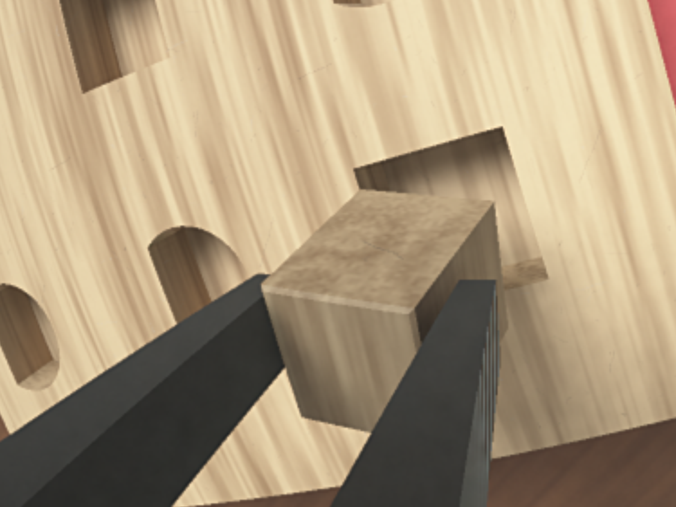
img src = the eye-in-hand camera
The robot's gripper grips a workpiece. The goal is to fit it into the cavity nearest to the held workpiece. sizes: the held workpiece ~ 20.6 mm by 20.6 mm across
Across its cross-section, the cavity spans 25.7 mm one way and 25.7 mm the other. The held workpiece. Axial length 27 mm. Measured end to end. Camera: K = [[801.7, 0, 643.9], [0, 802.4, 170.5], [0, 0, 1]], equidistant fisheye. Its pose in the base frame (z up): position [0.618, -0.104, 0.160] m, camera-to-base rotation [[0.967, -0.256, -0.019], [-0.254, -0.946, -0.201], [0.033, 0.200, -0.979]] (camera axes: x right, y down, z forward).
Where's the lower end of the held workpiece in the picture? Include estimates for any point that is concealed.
[435, 257]

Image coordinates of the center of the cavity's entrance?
[449, 224]

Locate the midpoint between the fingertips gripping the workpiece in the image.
[378, 313]

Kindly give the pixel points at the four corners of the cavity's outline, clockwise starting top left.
[352, 168], [502, 125], [549, 279], [403, 315]

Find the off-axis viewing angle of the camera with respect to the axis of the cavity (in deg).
19.4

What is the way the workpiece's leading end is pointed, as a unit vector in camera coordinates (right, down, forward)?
[0.18, -0.41, 0.89]

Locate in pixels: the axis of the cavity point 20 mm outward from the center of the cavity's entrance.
[420, 263]

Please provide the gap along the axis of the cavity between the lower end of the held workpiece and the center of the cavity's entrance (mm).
13.7

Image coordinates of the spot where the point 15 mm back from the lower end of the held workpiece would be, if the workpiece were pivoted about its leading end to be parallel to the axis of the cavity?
[410, 293]

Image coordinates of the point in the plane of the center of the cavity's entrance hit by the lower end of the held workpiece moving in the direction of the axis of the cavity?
[454, 231]

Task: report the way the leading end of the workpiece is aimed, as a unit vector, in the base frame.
[0.26, 0.17, -0.95]

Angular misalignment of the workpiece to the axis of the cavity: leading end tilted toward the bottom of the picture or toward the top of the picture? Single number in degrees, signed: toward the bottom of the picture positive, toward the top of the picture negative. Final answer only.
-13.1

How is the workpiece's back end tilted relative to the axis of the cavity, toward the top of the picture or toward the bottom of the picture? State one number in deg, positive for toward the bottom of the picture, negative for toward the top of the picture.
13.1

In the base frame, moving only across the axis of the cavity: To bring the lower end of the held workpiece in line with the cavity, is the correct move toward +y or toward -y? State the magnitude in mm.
1.3 mm +y

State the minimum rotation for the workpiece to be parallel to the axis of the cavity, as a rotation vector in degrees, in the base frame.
[-10, 15, 0]

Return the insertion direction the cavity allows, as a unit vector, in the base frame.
[0.00, 0.00, -1.00]

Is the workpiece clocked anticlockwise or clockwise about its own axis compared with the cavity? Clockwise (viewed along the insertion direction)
clockwise

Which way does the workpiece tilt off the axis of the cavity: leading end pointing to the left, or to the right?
right

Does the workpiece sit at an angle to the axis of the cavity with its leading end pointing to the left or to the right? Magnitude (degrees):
12.2° right

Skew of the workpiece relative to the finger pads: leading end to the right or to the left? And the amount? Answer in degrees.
12.1° right

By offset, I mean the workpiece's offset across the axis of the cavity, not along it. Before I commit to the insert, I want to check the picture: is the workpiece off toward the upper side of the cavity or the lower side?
It's off toward the lower side in the picture.
